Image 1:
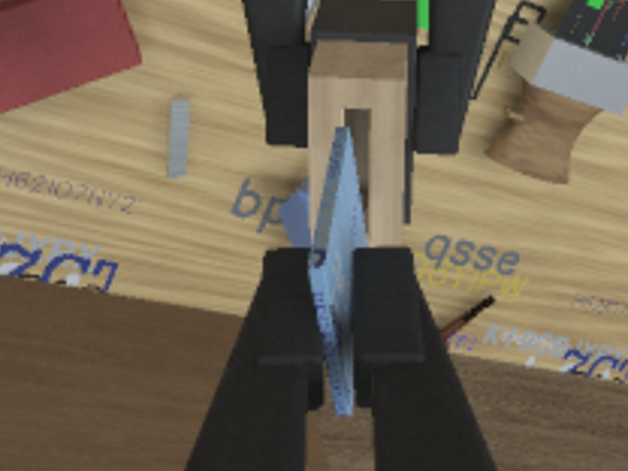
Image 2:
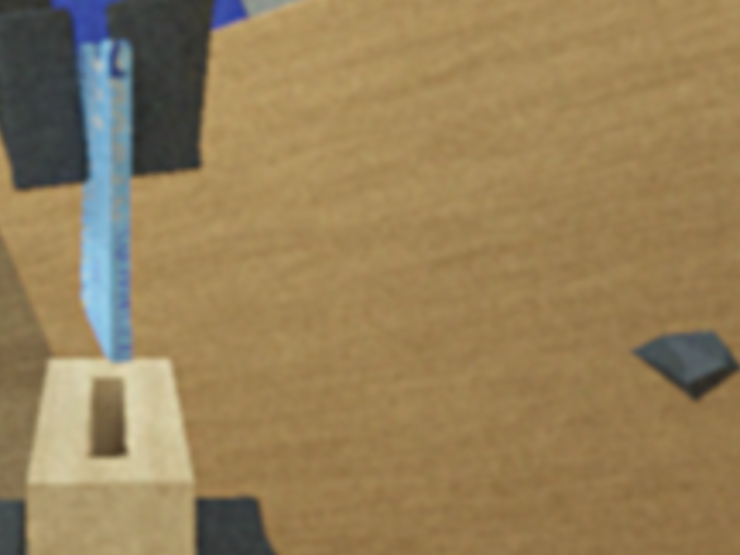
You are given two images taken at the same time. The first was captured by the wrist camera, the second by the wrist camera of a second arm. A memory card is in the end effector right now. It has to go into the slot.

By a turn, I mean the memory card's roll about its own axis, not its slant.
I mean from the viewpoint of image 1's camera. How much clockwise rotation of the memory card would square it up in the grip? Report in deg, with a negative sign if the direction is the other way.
7.8
